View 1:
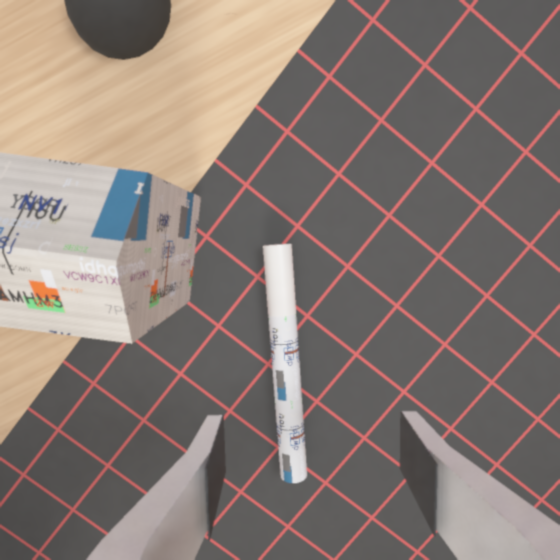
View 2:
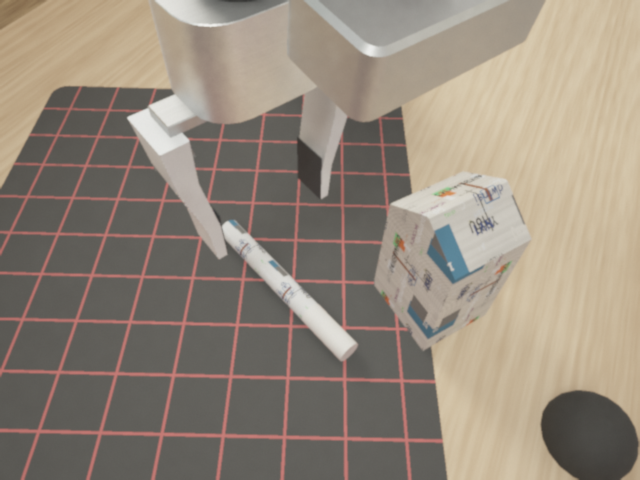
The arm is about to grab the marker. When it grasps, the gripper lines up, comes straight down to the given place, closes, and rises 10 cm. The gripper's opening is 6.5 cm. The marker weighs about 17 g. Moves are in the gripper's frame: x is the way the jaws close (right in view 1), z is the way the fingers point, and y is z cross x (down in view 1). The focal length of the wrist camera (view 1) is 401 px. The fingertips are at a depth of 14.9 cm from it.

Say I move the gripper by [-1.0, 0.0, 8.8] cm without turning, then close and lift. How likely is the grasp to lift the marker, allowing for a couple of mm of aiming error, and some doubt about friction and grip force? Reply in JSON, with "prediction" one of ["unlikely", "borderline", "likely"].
{"prediction": "borderline"}
